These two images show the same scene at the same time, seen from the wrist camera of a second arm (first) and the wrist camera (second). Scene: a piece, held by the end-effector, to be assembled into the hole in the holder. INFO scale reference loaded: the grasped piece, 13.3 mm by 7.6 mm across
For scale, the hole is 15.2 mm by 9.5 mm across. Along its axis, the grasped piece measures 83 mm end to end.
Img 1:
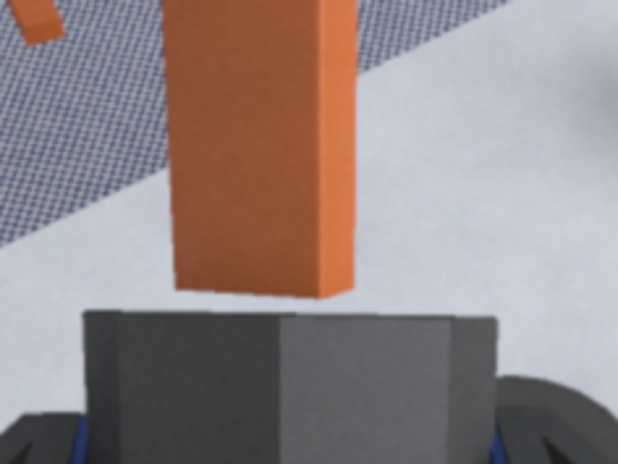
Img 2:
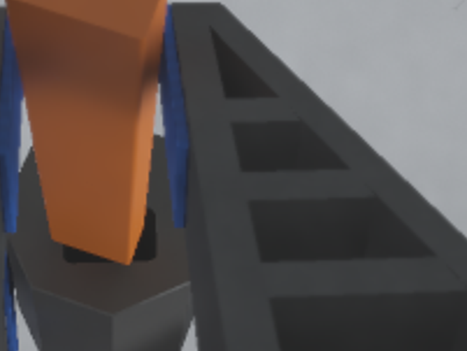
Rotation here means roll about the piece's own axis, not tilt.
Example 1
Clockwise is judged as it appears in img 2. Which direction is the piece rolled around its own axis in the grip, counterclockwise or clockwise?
Clockwise
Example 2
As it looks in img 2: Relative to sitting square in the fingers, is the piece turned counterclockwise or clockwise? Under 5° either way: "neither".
Clockwise
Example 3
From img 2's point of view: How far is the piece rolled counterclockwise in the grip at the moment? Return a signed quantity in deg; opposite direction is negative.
-21
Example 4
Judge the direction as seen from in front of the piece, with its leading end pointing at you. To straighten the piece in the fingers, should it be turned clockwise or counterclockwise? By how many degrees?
Clockwise, 21°
